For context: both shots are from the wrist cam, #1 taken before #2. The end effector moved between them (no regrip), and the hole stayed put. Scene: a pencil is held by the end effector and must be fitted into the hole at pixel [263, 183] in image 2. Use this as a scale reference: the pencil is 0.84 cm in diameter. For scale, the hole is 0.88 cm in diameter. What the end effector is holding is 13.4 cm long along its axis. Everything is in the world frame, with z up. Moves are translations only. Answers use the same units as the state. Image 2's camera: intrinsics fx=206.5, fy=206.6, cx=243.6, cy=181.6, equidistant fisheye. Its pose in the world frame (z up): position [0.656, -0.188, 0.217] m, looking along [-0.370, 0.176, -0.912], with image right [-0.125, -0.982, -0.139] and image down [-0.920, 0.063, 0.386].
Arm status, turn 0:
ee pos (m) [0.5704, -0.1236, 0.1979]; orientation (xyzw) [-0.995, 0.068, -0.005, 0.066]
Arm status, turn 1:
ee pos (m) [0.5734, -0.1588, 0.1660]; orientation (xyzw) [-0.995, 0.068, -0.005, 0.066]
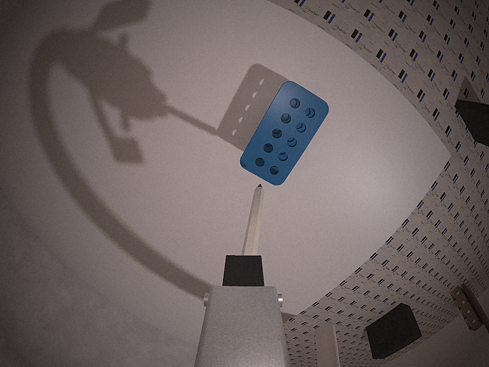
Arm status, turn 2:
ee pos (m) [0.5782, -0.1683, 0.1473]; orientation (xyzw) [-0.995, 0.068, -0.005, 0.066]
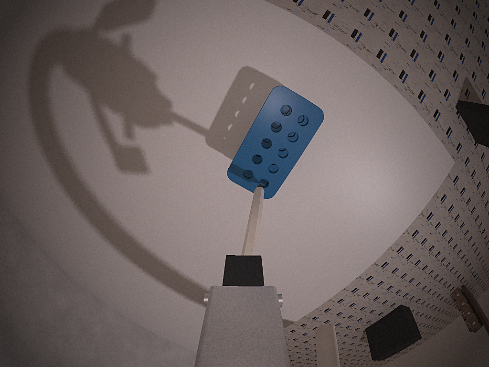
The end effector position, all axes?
[0.5782, -0.1683, 0.1473]
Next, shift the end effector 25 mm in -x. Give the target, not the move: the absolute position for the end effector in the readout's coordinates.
[0.5532, -0.1683, 0.1473]
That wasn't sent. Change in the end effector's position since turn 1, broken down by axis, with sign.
[0.0048, -0.0095, -0.0187]
